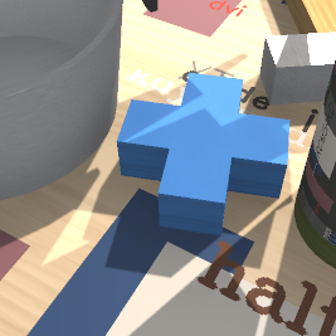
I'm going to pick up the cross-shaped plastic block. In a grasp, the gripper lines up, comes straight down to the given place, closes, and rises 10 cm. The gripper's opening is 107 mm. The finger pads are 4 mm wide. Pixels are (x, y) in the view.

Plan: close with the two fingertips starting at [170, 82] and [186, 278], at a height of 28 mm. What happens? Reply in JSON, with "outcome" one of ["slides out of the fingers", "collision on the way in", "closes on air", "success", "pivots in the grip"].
{"outcome": "closes on air"}
